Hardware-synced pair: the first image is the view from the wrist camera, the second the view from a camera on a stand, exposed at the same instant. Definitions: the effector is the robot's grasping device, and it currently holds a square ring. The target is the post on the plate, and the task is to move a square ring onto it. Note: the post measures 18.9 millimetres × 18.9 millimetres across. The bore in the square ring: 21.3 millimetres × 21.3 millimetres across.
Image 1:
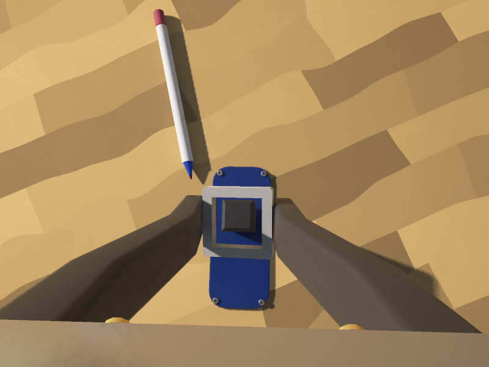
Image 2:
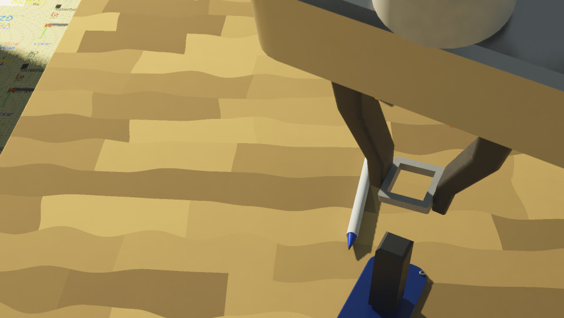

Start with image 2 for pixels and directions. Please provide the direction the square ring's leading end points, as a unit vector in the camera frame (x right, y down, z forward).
[0.21, 0.62, 0.75]
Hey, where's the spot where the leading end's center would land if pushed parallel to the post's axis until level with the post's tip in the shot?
[400, 252]
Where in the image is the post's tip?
[395, 244]
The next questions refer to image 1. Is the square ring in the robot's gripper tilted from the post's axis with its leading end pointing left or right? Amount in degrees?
7° right
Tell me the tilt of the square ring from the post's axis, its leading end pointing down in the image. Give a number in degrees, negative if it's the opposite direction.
-12
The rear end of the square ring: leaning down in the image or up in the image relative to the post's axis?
down
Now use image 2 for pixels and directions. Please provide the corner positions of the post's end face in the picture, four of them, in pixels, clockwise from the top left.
[388, 232], [410, 240], [402, 256], [379, 247]
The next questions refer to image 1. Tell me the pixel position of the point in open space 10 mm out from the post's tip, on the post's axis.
[236, 214]
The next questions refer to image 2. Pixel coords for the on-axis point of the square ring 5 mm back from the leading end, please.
[411, 182]
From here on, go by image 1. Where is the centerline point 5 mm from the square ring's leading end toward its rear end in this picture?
[237, 222]
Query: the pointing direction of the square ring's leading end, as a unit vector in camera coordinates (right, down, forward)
[0.19, -0.08, 0.98]
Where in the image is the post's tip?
[237, 215]
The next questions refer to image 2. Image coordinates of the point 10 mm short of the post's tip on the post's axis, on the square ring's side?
[397, 233]
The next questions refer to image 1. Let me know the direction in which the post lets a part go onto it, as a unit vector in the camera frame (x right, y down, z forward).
[0.07, 0.13, 0.99]
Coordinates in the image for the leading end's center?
[239, 220]
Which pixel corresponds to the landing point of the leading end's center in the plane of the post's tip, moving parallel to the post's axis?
[246, 223]
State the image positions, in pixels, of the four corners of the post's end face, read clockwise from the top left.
[225, 202], [250, 203], [249, 228], [224, 227]
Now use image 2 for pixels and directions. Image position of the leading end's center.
[412, 187]
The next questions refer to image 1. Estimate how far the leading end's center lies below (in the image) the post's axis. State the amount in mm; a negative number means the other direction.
4.7
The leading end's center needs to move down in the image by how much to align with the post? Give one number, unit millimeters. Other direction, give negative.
-4.7
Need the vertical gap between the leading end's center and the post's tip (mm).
56.4
